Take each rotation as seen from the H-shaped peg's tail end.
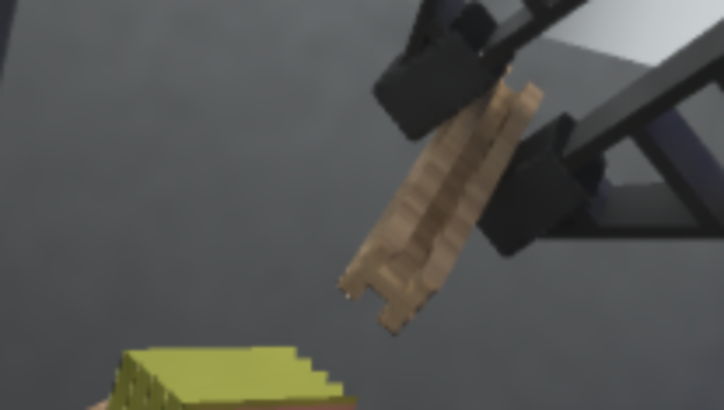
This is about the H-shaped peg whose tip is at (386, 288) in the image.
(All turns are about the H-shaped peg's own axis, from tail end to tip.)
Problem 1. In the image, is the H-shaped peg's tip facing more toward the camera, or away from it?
toward
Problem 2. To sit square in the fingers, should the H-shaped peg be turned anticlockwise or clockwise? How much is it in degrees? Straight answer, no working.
anticlockwise, 12 deg
